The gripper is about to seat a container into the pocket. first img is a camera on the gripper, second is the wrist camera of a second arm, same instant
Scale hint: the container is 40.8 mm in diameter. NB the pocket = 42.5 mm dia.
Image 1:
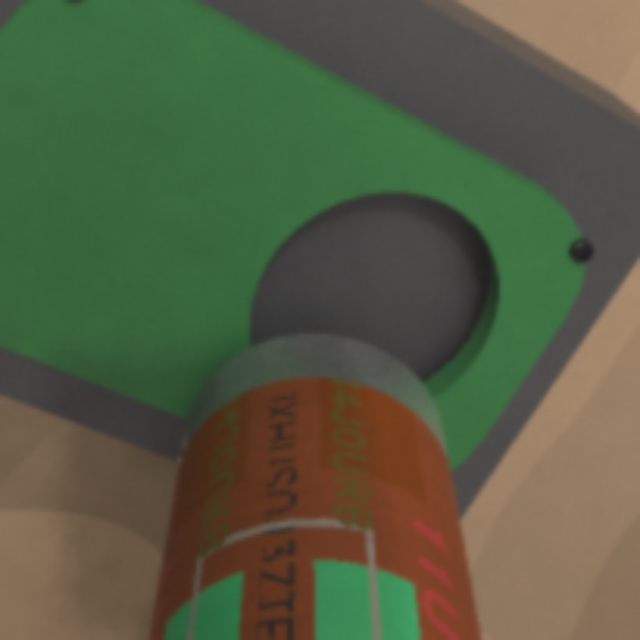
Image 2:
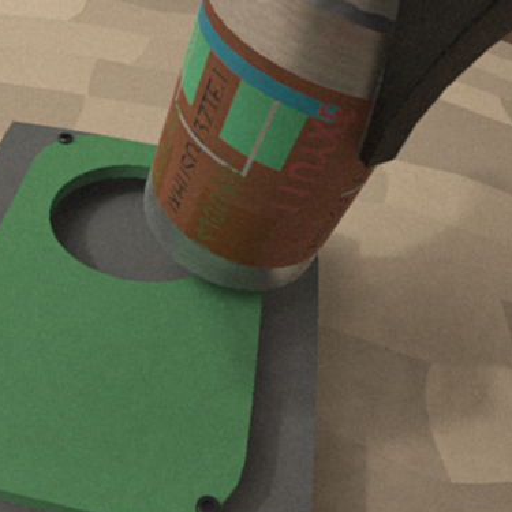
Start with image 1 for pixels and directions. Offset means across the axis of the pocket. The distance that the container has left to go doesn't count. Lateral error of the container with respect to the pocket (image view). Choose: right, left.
Left
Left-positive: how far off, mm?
15.8 mm
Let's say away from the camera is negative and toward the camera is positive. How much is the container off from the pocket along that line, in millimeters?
-12.9 mm
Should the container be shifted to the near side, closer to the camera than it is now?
Yes
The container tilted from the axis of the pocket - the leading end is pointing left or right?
right
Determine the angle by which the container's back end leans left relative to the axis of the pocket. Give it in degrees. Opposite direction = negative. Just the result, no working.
11
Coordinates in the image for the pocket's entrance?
(377, 310)
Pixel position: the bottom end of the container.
(313, 435)
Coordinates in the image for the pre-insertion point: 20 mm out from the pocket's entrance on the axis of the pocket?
(415, 404)
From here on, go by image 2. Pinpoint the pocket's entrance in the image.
(140, 217)
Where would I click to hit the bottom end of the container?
(230, 220)
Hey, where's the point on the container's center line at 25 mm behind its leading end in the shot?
(266, 143)
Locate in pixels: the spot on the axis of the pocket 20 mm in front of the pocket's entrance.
(150, 147)
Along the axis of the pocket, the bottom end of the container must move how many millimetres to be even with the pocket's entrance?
5.9 mm
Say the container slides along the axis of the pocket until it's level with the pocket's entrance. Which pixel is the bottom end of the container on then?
(225, 239)
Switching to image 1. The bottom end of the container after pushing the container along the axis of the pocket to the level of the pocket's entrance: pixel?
(307, 407)
